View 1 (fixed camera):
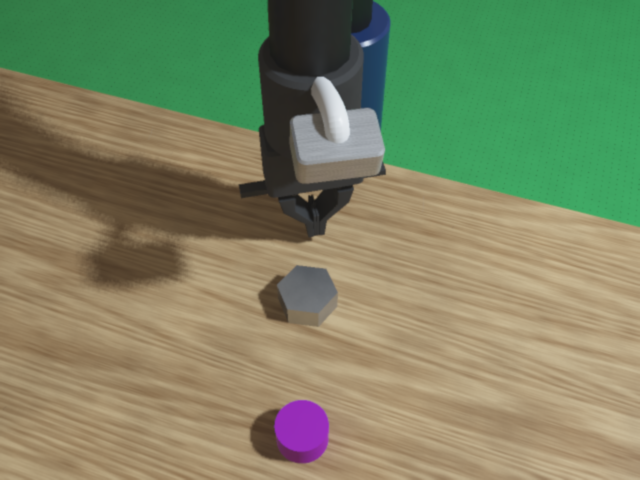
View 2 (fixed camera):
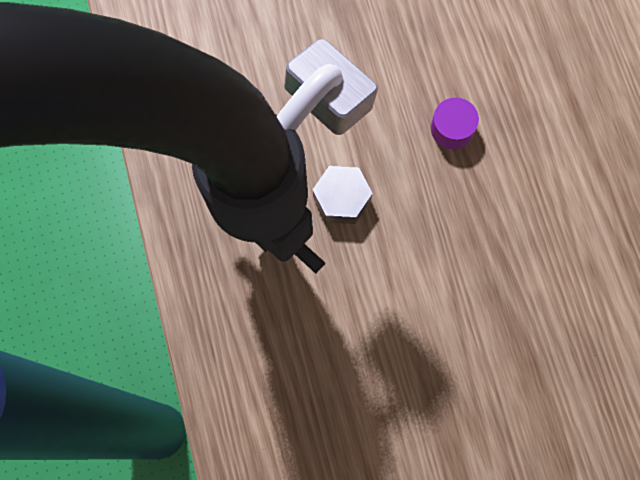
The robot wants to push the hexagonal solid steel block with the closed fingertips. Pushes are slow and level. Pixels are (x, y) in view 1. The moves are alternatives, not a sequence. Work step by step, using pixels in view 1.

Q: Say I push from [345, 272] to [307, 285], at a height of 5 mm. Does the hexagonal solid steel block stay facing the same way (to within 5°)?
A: Center of mass: [307, 295]
Looking along the push, its line passes 12 mm right of the center of mass.
Pushing on the right turns it counterclockwise.
Answer: No

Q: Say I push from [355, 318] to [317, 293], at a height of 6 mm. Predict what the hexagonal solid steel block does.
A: Center of mass: [307, 295]
Looking along the push, its line passes 8 mm right of the center of mass.
Pushing on the right turns it counterclockwise.
Answer: It slides, and turns counterclockwise by about 40° (seen from above).
